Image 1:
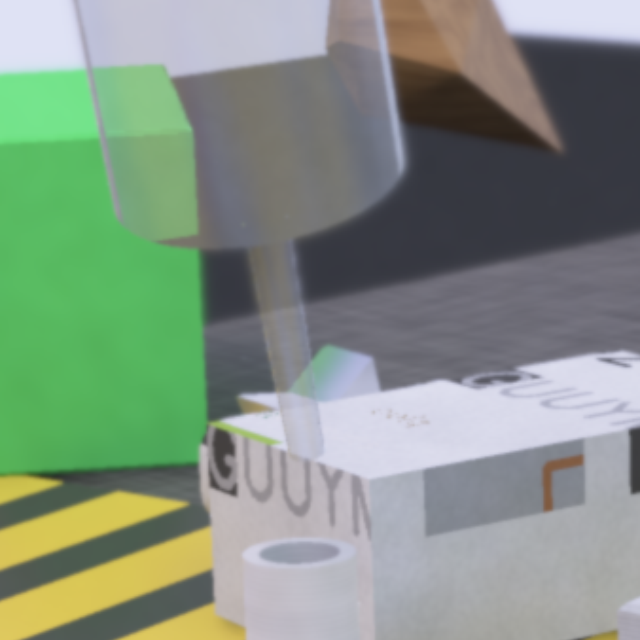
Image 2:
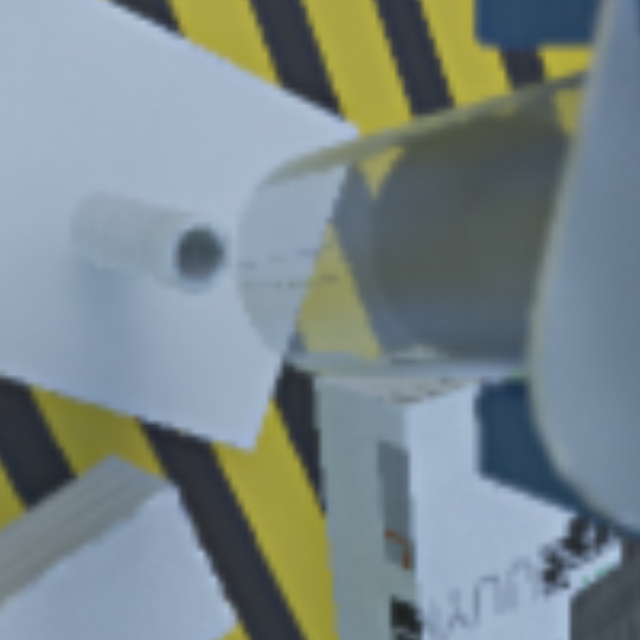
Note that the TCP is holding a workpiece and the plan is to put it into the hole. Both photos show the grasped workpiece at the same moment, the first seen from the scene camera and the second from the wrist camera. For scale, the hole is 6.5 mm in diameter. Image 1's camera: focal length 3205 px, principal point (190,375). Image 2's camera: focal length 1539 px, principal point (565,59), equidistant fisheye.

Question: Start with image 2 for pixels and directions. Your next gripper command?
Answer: Tilt the workpiece's rear end 9° down in the image and 15° away from the camera, pivoting on its tip. Shift the workpiece 1.1 mm up in the image and 1.2 mm towards the camera. Then slide it straight in.
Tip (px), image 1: (307,452)
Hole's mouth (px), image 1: (299,552)
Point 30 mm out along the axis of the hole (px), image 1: (284,180)
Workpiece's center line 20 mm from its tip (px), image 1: (267,228)
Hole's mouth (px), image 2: (199,254)
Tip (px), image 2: (243,276)
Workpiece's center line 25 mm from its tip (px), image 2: (343,262)
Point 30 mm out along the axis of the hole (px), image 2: (363,297)
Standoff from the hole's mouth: 7.8 mm
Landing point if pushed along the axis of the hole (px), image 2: (205,266)
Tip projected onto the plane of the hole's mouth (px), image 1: (310,547)

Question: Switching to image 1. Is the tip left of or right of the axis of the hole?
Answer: Right

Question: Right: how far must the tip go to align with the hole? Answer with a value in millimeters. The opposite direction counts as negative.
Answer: -0.9

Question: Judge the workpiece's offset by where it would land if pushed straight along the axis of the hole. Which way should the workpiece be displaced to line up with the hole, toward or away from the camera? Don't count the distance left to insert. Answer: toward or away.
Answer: toward
